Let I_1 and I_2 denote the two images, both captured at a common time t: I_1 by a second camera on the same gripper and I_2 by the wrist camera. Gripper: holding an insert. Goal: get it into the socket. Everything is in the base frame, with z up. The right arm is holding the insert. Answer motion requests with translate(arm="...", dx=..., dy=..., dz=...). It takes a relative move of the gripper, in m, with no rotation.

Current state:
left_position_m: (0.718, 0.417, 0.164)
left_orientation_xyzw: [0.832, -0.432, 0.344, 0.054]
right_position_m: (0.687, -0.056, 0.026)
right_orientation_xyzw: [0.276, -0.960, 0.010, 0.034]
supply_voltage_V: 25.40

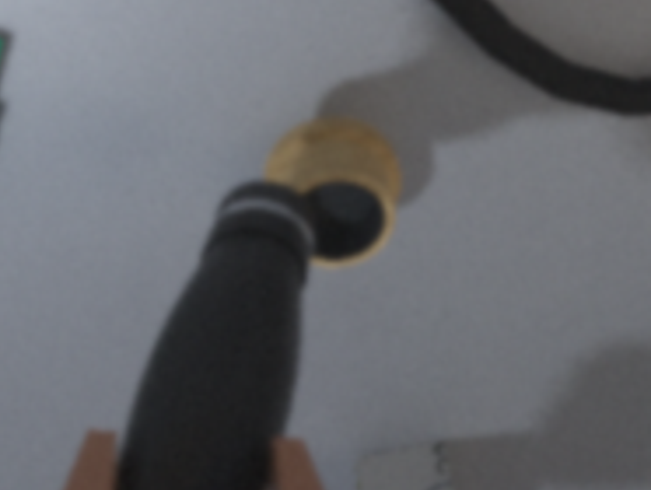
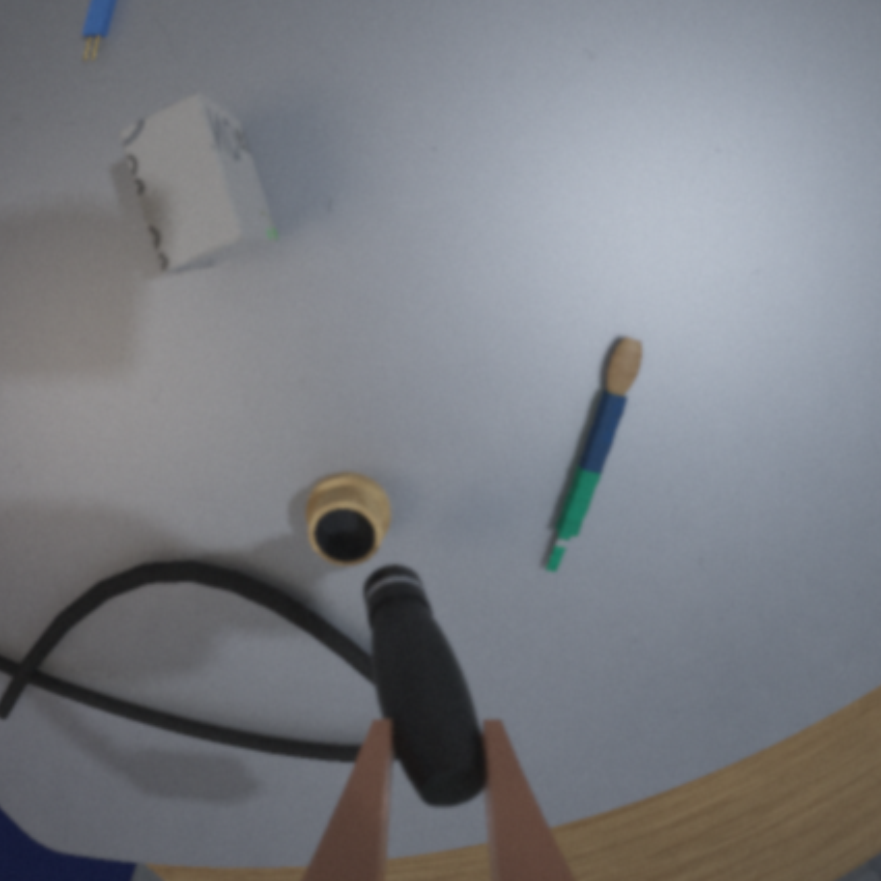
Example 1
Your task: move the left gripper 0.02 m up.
translate(arm="left", dx=0.000, dy=0.000, dz=0.020)
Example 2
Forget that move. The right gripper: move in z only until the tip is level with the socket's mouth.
translate(arm="right", dx=0.000, dy=0.000, dz=-0.012)
